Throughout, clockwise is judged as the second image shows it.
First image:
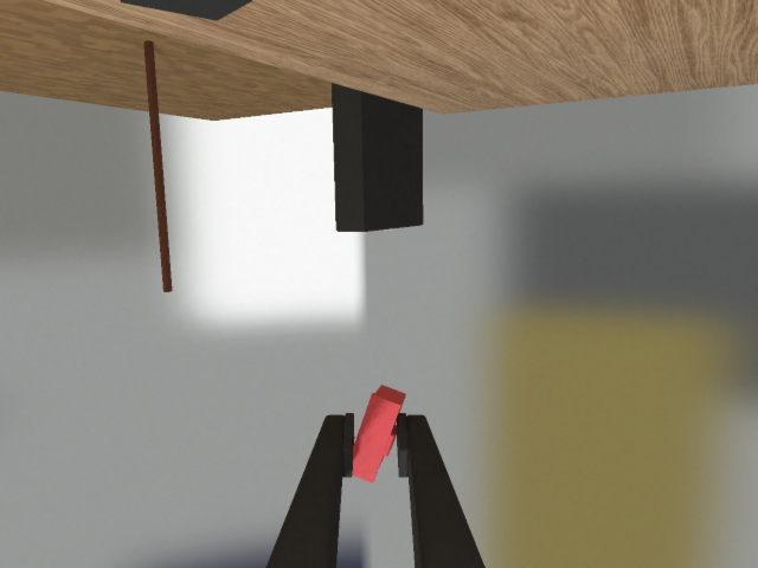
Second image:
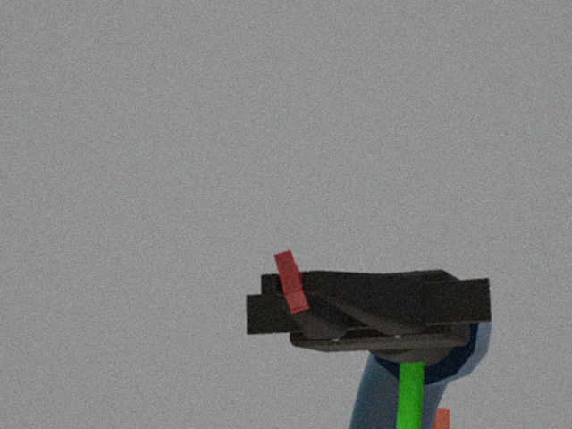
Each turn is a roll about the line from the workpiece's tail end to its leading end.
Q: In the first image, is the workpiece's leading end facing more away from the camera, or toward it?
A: Away
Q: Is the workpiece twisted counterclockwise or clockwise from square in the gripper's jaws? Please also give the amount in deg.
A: Counterclockwise, 19°
